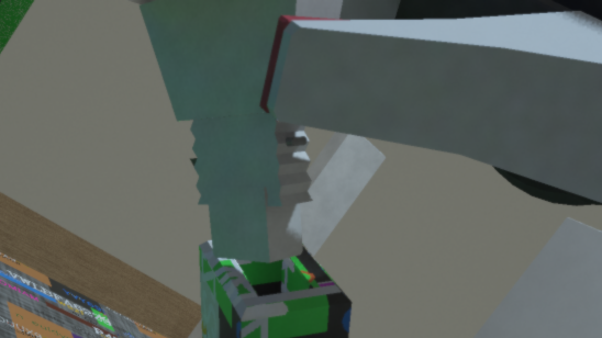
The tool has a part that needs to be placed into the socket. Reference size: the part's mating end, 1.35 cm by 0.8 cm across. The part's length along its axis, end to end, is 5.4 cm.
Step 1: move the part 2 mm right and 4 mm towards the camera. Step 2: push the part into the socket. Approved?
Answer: Not yet. That move goes the wrong way. Tilt the part's back end 5.5° right and 17.2° towards the camera, pivoting on its tip. Roll it 28.1° clockwise, as seen from its back end. Shift the part 2 mm right and 4 mm away from the camera. Then push it straight in.
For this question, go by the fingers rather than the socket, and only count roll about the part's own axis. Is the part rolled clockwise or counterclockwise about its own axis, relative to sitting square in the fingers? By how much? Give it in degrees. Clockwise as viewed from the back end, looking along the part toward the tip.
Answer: Counterclockwise, 15.4°
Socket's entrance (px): [271, 271]
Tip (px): [257, 256]
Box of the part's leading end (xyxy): [215, 250, 300, 262]
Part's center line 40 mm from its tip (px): [237, 2]
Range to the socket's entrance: 12.8 cm
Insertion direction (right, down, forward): [-0.02, 0.85, 0.53]
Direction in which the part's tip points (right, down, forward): [0.07, 0.97, 0.25]
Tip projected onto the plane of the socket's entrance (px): [257, 282]
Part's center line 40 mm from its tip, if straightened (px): [260, 1]
